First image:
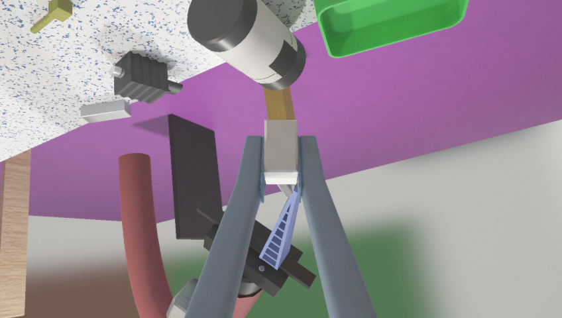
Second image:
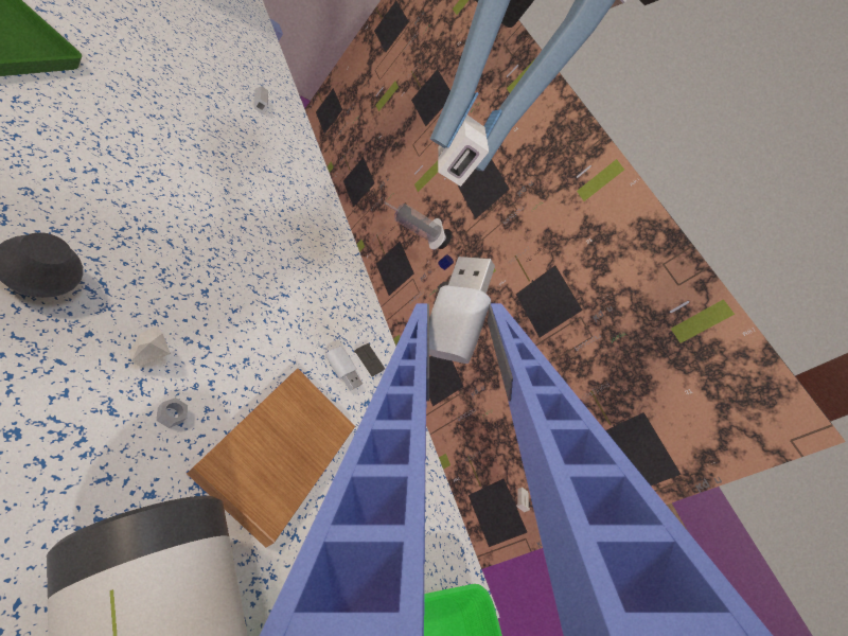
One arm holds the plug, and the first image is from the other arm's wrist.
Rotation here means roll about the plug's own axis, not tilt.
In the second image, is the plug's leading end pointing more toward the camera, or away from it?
away
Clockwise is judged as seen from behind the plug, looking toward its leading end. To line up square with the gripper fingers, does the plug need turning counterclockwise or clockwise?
clockwise
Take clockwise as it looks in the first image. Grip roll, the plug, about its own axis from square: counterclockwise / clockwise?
clockwise
